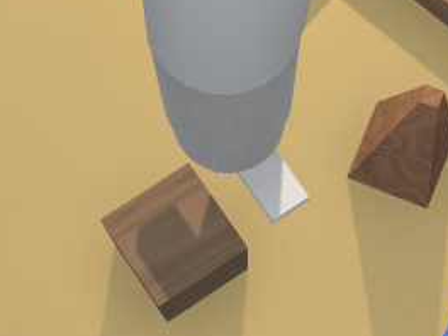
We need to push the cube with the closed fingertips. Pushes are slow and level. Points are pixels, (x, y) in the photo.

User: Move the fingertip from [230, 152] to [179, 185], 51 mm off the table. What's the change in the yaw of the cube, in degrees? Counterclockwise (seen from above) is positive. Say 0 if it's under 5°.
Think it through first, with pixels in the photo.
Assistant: In the photo, it goes mostly left.
The center of mass is at [177, 245]. Projected to the push's height, it's at [174, 235].
The push's line passes above the center of mass.
Pushing left, above the center of mass, turns it counterclockwise.
Answer: 10
